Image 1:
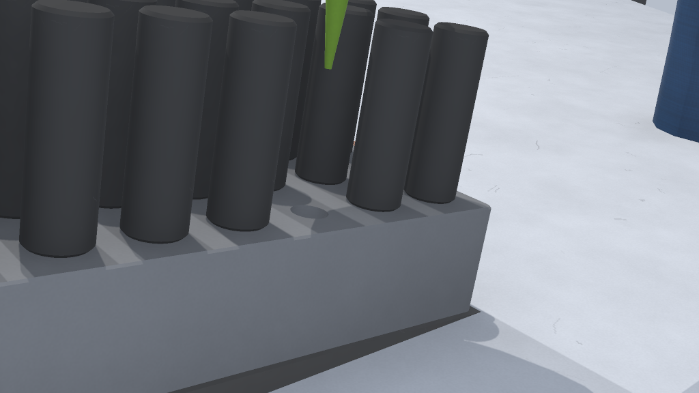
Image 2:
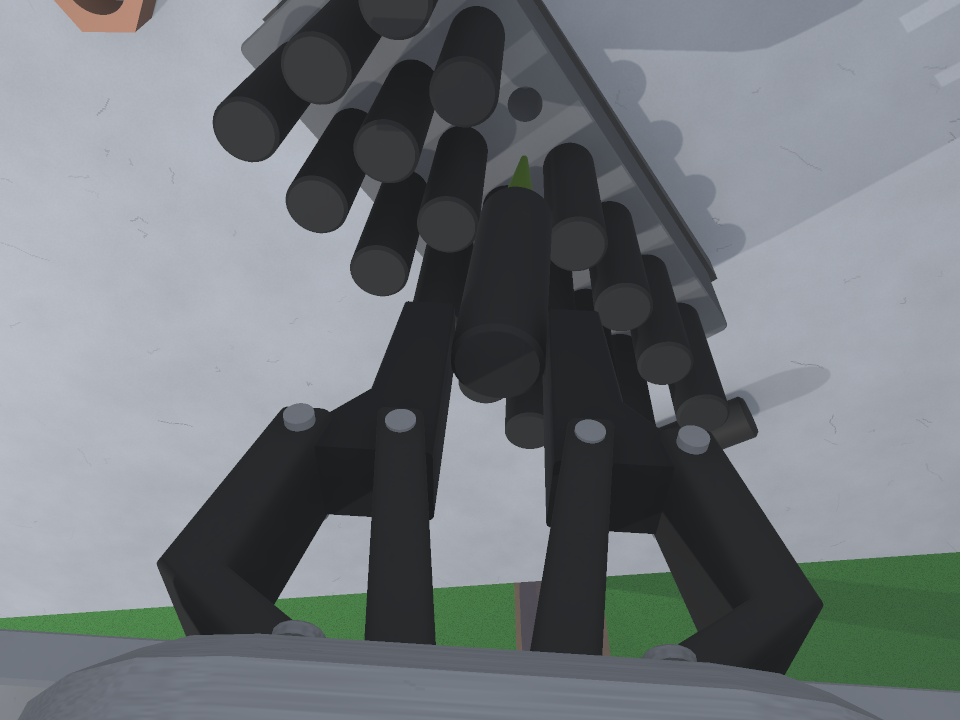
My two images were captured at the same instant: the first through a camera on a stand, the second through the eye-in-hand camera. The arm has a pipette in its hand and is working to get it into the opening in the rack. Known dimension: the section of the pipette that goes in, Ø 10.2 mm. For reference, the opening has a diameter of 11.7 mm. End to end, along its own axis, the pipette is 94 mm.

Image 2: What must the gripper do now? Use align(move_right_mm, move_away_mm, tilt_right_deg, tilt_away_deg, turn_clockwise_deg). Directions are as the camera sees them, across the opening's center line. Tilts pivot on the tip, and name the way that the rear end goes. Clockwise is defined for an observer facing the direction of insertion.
align(0.0, -1.1, 3, -1, 0)
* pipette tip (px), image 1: [327, 68]
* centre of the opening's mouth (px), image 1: [309, 211]
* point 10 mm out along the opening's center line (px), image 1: [314, 180]
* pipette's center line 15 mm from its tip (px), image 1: [334, 15]
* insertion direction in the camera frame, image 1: [-0.16, 0.94, 0.30]
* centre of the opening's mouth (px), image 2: [525, 104]
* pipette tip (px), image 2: [524, 158]
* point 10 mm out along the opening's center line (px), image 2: [524, 114]
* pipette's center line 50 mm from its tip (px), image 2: [512, 246]
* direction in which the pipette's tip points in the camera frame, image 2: [0.10, -0.63, 0.77]
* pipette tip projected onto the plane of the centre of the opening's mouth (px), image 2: [524, 107]
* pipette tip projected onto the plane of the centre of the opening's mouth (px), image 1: [305, 211]
